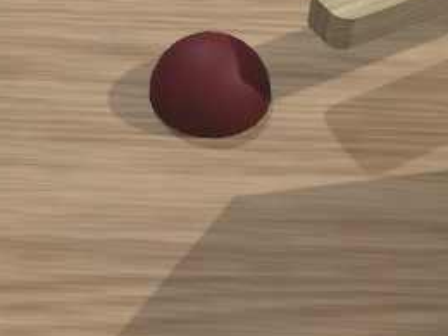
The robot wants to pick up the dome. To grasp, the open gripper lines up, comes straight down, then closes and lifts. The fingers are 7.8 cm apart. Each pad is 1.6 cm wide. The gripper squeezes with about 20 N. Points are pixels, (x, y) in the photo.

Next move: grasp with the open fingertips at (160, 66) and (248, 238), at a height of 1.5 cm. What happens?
A finger hits the dome on the way in.
